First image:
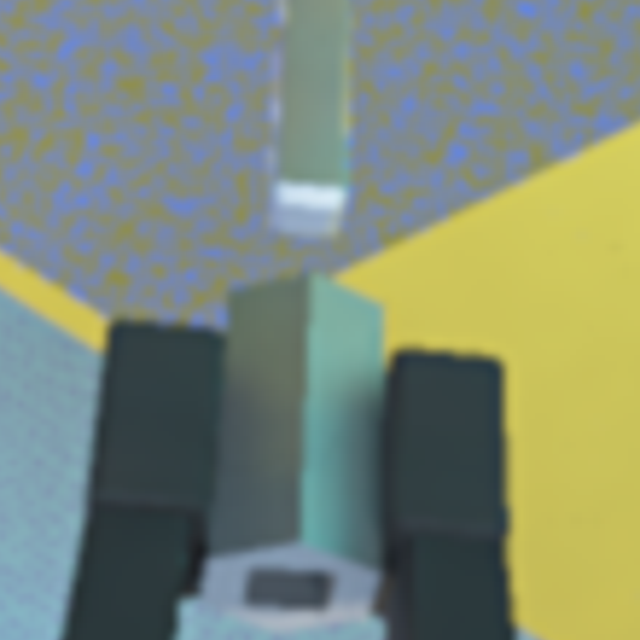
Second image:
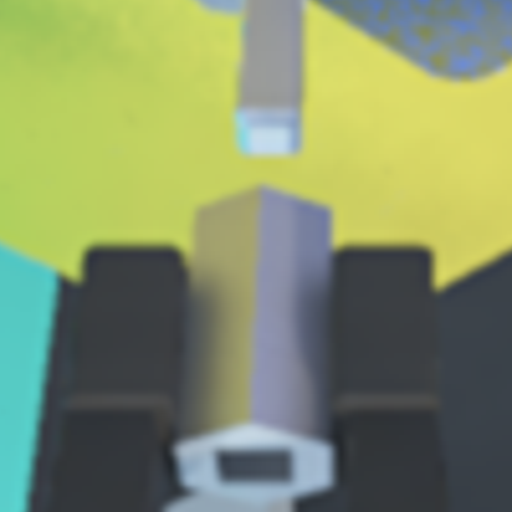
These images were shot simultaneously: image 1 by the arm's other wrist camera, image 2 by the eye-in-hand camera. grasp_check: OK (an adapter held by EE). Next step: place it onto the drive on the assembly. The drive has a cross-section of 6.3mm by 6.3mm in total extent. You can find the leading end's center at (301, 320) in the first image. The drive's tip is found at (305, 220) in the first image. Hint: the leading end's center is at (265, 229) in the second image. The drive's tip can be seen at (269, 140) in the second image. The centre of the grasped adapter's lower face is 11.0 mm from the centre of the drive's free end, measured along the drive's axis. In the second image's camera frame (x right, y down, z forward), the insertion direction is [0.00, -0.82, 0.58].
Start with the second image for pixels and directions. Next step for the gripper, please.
It's lined up and straight, so guide it straight on.
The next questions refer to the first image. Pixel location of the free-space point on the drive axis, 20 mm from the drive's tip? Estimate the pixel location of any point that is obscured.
(297, 410)
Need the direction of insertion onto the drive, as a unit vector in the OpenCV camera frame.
[0.00, -0.82, 0.58]
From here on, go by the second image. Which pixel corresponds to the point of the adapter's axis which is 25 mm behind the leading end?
(254, 463)
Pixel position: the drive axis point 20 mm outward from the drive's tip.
(261, 308)
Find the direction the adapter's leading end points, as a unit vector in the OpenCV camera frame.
[0.00, -0.82, 0.58]
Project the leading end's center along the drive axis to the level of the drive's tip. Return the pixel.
(269, 140)
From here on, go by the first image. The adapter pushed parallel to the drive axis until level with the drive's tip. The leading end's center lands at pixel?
(305, 220)
